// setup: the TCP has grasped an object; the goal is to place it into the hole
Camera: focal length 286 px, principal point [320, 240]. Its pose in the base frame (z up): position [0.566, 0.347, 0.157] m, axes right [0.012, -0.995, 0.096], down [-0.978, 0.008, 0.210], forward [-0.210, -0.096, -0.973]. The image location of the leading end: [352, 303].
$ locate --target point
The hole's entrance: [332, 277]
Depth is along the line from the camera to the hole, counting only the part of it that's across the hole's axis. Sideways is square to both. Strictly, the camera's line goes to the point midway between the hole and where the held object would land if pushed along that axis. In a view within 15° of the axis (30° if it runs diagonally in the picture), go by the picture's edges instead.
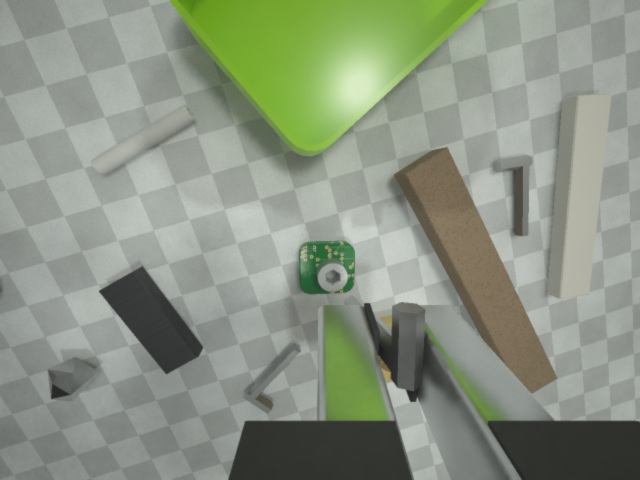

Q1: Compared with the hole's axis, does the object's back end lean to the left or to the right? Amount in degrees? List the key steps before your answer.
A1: Leading end at [352, 303]
30 mm back along its center line: [385, 342]
If it were straight, that would be at [374, 349]
The difference has a component of 13.1 px to the right
At about 3.61 px/mm, that's 13.1 / 3.61 = 3.6 mm
Its back end leans asin(3.6 / 30) = 7° that way, so its leading end points to the left
=> right, 7°
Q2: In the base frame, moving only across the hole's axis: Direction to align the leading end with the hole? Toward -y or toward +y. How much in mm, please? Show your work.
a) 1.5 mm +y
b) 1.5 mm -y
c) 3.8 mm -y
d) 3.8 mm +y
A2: Move to the right ≈ -3.0 mm, along [0.41, -0.91, 0.00]
Move away from the viewer ≈ 3.0 mm, along [-0.91, -0.41, 0.00]
y: -3.0 × -0.91 + 3.0 × -0.41 = 1.5 mm
=> a
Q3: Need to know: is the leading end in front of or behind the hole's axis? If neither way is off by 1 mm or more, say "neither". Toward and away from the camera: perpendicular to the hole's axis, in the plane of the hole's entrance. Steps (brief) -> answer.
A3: Leading end at [352, 303], hole at [332, 277]
Gap along the axis ≈ 40.3 mm
Pushed straight in, it lands at [336, 270]
Its miss has a component of 5.4 px toward the viewer
Scale that way ≈ 1.82 px/mm
Offset = 5.4 / 1.82 = 3.0 mm
=> in front
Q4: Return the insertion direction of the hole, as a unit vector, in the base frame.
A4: [0.00, 0.00, -1.00]
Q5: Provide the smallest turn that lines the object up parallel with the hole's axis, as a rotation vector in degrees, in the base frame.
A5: [-6, -4, 0]
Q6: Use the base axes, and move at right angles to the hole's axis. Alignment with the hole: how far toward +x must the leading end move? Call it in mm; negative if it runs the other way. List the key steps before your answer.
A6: Move to the right ≈ -3.0 mm, along [0.41, -0.91, 0.00]
Move away from the viewer ≈ 3.0 mm, along [-0.91, -0.41, 0.00]
x: -3.0 × 0.41 + 3.0 × -0.91 = -4.0 mm
=> -4.0
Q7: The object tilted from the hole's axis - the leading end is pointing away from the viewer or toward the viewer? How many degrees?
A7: away, 1°
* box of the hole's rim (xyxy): [326, 271, 339, 284]
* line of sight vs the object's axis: 27°
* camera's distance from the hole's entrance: 15.0 cm
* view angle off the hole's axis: 21°
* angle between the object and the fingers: 14°
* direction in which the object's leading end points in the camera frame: [-0.20, -0.14, 0.97]
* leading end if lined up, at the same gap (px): [347, 313]
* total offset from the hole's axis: 4.2 mm
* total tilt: 7°
